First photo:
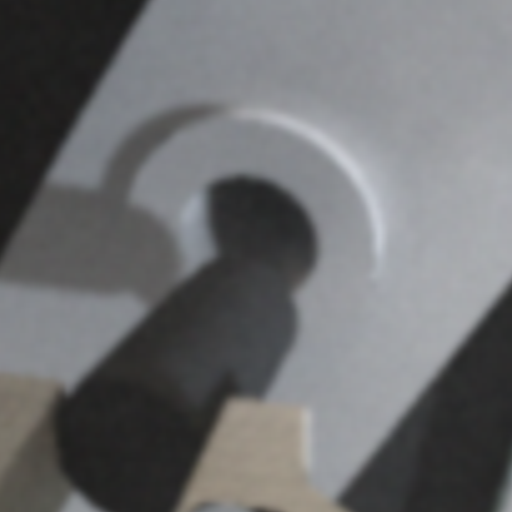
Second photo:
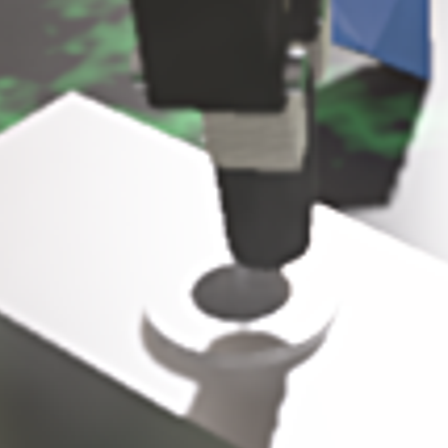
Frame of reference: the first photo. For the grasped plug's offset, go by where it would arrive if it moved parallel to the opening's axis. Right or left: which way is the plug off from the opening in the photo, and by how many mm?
Right, 0.8 mm
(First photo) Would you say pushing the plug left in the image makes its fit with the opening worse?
No
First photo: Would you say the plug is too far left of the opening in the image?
No
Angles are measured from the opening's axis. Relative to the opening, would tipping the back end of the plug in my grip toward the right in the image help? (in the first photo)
Yes
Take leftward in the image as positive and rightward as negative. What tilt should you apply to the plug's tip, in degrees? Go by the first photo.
5°
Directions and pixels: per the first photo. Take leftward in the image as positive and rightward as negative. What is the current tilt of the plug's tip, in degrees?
-5°
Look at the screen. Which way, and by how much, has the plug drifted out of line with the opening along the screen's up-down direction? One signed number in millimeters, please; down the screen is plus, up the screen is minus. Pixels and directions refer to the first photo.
+3.9 mm
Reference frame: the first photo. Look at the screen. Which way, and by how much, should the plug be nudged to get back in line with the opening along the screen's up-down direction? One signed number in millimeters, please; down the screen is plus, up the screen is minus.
-3.9 mm
